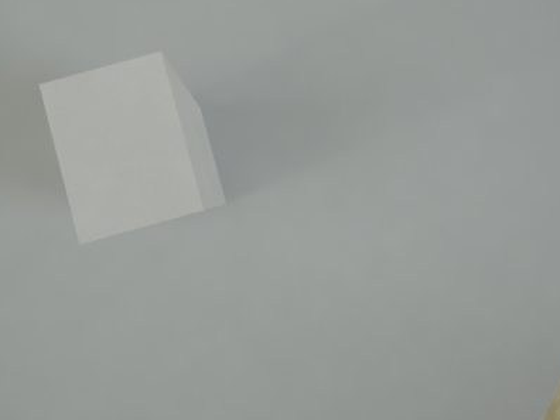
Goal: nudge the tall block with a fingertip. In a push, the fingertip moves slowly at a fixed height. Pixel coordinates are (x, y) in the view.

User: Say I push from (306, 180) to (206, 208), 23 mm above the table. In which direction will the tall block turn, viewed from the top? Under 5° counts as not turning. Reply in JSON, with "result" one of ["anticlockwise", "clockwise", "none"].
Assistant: {"result": "clockwise"}
